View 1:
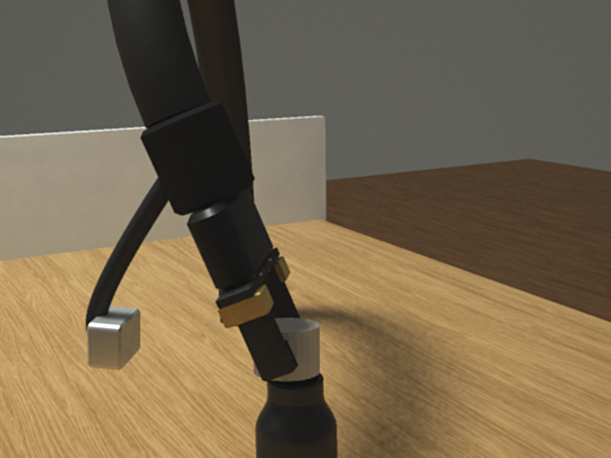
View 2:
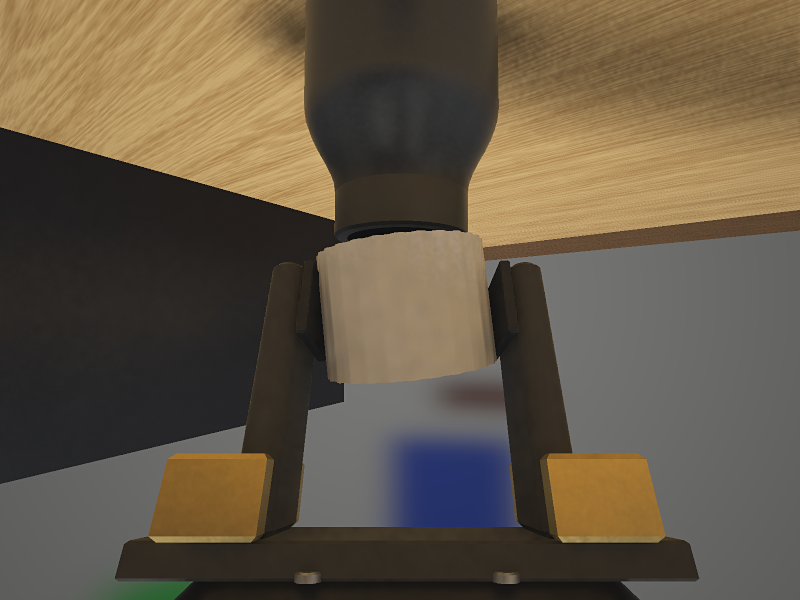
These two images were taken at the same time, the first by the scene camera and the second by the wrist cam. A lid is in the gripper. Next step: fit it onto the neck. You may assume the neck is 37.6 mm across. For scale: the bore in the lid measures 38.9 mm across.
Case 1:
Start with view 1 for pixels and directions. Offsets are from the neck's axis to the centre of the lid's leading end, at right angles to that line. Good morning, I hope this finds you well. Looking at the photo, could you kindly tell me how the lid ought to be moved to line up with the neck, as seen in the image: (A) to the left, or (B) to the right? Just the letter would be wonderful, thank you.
B
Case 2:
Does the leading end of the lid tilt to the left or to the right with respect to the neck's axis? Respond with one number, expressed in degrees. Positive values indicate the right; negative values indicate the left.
-1
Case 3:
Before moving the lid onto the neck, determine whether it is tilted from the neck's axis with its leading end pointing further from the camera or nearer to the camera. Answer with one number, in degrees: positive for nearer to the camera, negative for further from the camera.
6
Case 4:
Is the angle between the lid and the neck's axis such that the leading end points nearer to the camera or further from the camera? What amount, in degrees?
Nearer, 6°
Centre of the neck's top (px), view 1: (295, 377)
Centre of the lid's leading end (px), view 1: (286, 371)
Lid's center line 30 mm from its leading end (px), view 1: (286, 327)
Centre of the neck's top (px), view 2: (401, 239)
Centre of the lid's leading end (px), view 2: (399, 250)
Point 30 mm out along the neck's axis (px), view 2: (401, 345)
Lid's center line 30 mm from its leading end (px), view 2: (411, 362)
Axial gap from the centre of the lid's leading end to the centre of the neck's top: 4.1 mm
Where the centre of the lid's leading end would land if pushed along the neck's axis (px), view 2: (399, 235)
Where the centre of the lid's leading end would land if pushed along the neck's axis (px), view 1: (286, 377)
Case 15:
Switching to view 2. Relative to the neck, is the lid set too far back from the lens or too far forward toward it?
Too far forward toward the lens, 5.5 mm.
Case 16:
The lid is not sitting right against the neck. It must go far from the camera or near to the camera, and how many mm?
Far from the camera, by 5.5 mm.
